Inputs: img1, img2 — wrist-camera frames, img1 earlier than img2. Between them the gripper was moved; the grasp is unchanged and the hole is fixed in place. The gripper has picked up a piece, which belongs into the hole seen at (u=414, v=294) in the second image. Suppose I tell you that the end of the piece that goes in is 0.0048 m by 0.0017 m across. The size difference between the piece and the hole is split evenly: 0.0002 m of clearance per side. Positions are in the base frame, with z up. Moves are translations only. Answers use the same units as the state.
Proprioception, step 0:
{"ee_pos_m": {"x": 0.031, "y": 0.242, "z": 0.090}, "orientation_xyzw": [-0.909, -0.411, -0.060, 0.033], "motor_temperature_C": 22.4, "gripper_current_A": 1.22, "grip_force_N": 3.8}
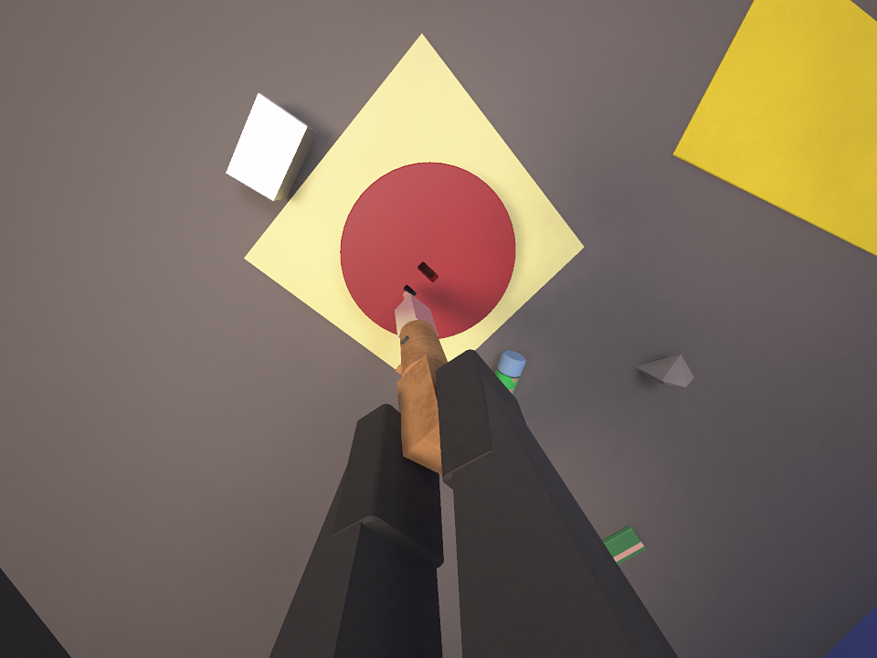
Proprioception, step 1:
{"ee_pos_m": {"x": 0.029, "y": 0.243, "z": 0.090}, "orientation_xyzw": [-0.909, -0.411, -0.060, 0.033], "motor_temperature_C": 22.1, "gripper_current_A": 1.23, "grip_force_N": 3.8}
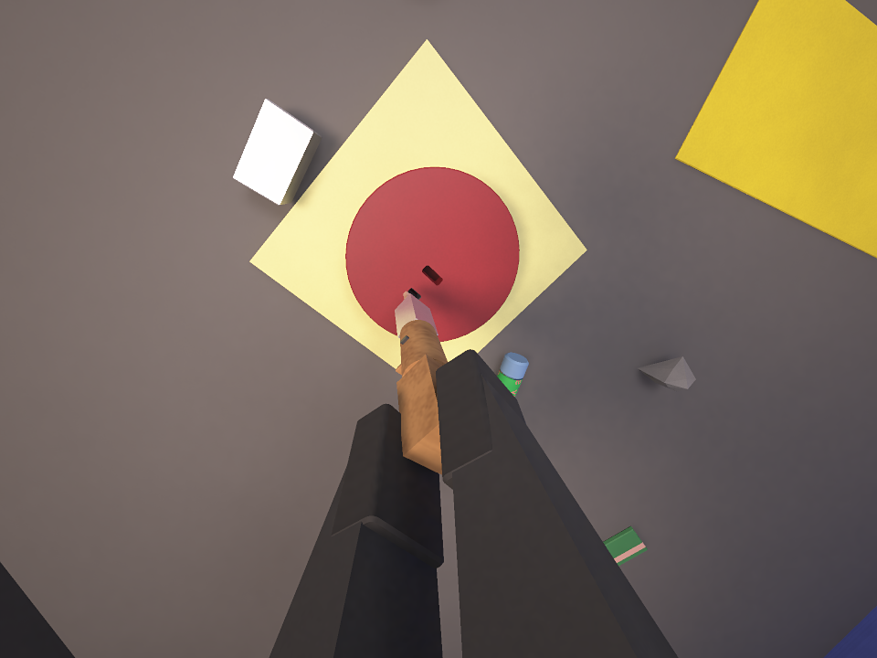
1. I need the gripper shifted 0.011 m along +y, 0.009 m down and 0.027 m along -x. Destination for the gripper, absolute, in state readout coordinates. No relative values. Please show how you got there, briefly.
Now at {"x": 0.029, "y": 0.243, "z": 0.090}
Move by {"x": -0.027, "y": 0.011, "z": -0.009}
x: 0.029 - 0.027 = 0.002
y: 0.243 + 0.011 = 0.254
z: 0.090 - 0.009 = 0.081
=> {"x": 0.002, "y": 0.254, "z": 0.081}
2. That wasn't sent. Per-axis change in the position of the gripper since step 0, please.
{"x": -0.002, "y": 0.001, "z": 0.000}
